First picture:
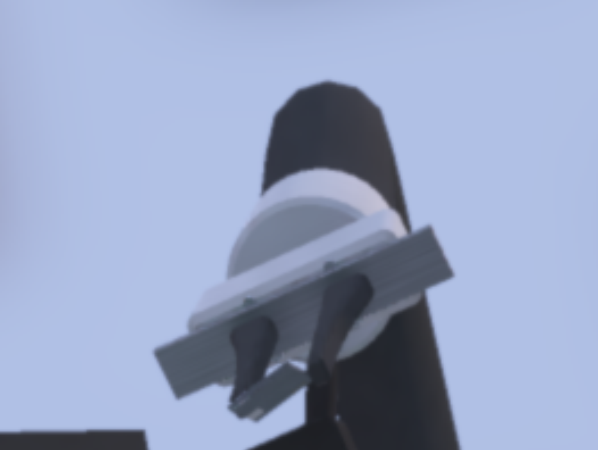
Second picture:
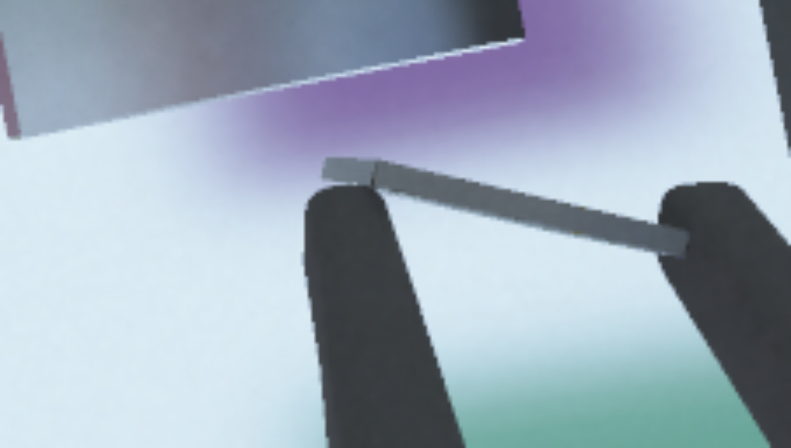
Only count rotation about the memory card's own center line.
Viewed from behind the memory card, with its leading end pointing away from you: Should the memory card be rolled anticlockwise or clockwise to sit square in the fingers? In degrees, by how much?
Anticlockwise, 13 deg
